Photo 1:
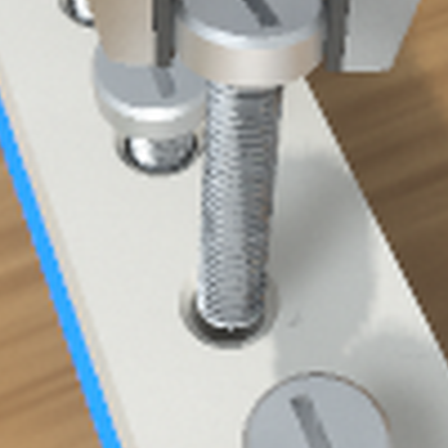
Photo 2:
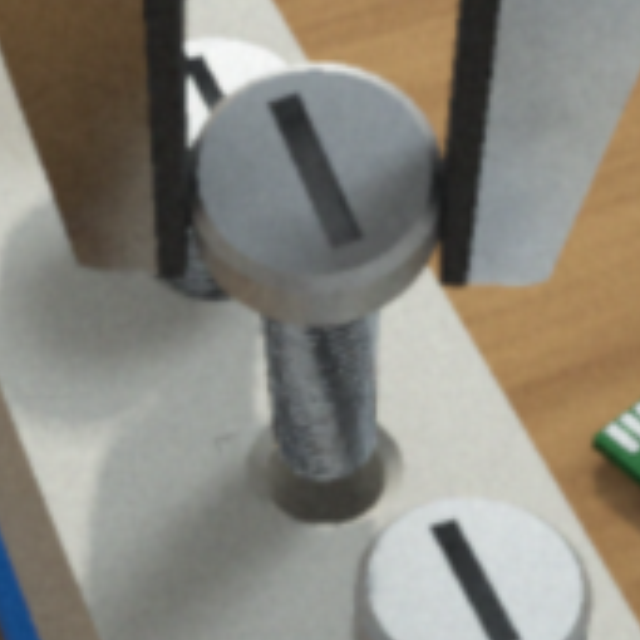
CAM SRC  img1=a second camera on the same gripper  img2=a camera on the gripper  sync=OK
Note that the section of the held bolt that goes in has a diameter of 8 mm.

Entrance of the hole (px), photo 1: (229, 302)
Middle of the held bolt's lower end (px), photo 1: (230, 304)

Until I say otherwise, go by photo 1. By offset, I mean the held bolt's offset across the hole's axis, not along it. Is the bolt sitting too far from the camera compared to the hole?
No
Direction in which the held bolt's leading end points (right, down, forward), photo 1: [-0.07, 0.81, 0.58]
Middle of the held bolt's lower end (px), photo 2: (324, 433)
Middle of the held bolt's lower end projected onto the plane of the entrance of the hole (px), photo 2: (323, 452)
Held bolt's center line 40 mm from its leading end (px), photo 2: (315, 190)

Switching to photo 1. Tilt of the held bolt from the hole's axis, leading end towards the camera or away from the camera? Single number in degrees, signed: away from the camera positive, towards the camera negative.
-19
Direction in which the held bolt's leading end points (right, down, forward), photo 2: [0.00, 0.43, 0.90]
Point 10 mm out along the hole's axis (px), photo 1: (229, 263)
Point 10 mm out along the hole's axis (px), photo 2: (329, 378)
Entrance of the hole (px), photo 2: (325, 466)

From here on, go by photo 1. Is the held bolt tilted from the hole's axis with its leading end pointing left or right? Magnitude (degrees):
Left, 2°
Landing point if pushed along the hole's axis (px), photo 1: (230, 312)

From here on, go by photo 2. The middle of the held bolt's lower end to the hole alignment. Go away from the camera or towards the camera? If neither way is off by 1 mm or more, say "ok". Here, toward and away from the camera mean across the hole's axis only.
Towards

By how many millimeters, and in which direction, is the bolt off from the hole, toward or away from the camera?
1.3 mm away from the camera
